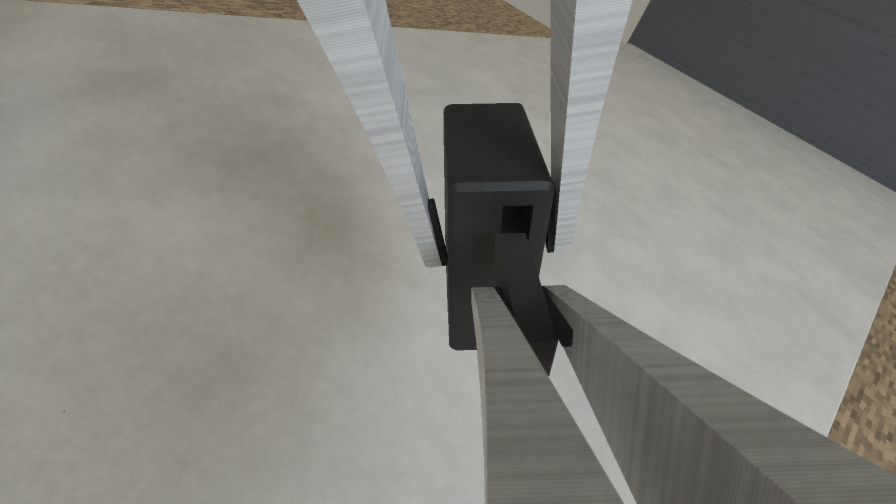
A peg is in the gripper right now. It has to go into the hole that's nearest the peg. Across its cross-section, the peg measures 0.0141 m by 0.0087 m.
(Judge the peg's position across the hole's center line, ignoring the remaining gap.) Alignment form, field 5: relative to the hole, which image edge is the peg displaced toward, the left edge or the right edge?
Left edge
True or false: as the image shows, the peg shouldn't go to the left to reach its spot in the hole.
True
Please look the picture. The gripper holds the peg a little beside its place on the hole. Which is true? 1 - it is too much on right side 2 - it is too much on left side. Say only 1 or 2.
2
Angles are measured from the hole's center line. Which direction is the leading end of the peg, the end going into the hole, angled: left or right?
left
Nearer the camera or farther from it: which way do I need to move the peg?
Nearer the camera.
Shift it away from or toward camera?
Toward
